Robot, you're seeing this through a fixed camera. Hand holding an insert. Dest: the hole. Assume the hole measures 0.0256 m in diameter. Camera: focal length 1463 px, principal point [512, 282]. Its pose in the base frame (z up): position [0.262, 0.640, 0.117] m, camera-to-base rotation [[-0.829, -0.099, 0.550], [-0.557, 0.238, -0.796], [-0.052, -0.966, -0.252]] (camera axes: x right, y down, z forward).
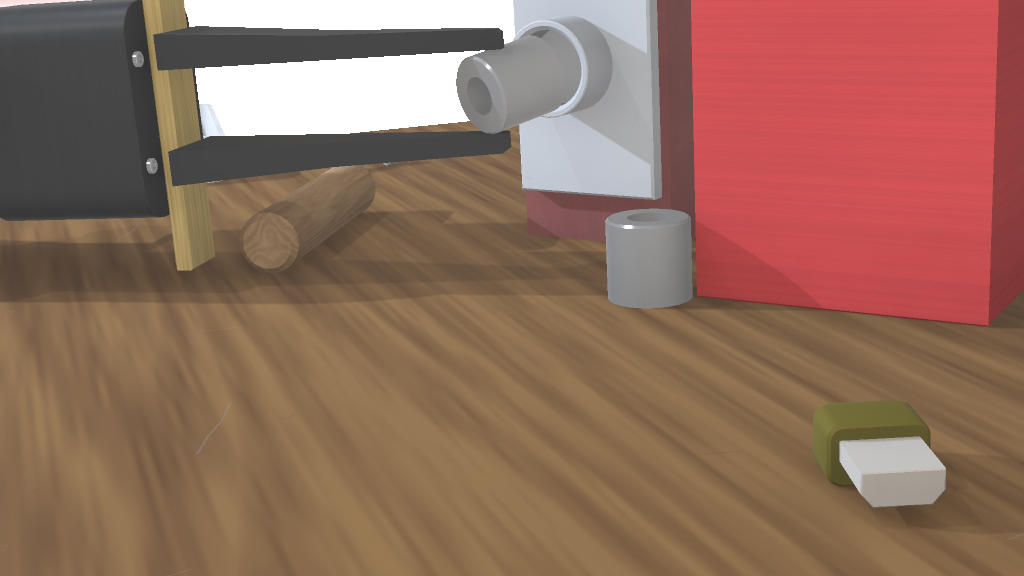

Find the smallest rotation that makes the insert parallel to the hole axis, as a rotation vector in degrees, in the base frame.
[10, 0, 19]

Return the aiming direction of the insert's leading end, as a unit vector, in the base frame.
[-0.32, -0.93, 0.17]

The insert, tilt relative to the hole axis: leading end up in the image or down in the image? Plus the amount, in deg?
Up, 6°

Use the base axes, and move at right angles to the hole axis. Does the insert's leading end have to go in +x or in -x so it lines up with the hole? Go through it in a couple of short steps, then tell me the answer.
Move down in the image ≈ -0.9 mm, along [-0.20, 0.00, -0.98]
Move away from the camera ≈ 5.6 mm, along [0.98, 0.00, -0.20]
x: -0.9 × -0.2 + 5.6 × 0.98 = 5.7 mm
=> +x

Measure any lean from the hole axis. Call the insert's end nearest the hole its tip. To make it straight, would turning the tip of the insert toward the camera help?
No

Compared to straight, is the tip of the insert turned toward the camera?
Yes

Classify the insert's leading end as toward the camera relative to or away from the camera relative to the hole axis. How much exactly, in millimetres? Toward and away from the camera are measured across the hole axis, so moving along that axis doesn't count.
Toward, 5.6 mm

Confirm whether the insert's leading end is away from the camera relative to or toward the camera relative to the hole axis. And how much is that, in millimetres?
Toward, 5.6 mm
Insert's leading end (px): [539, 74]
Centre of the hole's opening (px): [545, 69]
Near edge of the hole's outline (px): [578, 62]
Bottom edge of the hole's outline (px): [554, 107]
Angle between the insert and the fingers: 51°
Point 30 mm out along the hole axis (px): [494, 81]
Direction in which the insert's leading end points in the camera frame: [0.77, -0.36, 0.52]
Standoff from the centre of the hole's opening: 12.7 mm
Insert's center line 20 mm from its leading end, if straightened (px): [504, 82]
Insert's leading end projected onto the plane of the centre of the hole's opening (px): [560, 69]
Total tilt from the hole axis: 21°
